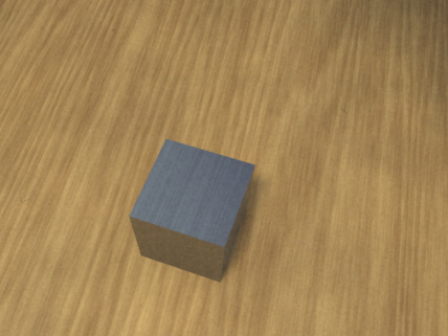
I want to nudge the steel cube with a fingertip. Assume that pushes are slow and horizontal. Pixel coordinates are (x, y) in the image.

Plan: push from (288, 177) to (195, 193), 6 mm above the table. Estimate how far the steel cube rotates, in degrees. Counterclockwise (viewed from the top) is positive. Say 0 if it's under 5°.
10
